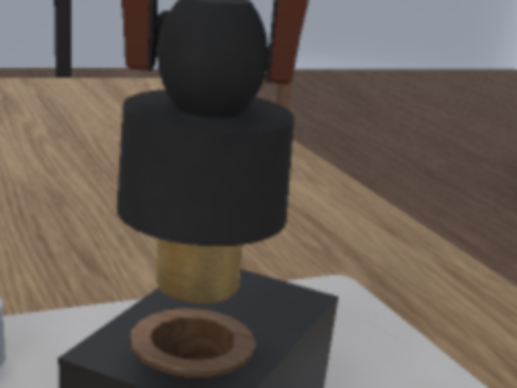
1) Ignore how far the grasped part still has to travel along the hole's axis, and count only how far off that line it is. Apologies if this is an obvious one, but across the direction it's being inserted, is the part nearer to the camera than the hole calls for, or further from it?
further
